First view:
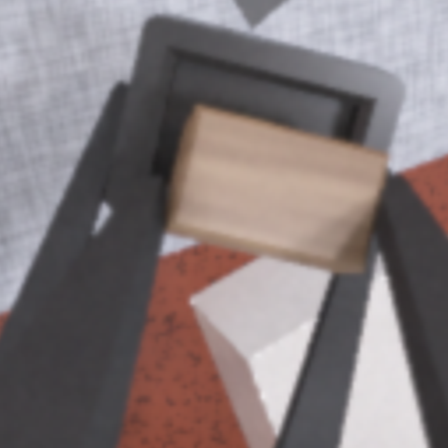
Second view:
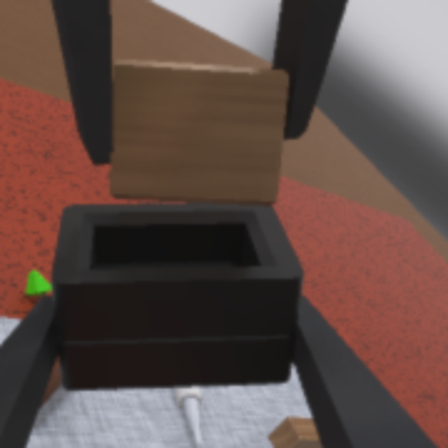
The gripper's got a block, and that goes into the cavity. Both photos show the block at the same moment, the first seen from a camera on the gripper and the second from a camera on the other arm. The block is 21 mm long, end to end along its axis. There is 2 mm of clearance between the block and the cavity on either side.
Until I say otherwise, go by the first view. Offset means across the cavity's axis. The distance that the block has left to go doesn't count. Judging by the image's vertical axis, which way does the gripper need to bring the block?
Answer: Up

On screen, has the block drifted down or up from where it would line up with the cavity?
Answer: Down

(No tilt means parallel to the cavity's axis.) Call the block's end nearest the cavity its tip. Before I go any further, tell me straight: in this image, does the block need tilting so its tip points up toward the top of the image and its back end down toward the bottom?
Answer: Yes

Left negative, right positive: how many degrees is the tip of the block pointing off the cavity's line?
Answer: -8°

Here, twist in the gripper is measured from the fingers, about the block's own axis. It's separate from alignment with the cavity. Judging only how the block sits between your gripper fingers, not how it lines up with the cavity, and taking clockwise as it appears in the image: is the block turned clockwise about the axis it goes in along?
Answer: Yes

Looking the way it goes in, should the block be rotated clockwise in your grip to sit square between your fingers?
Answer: No
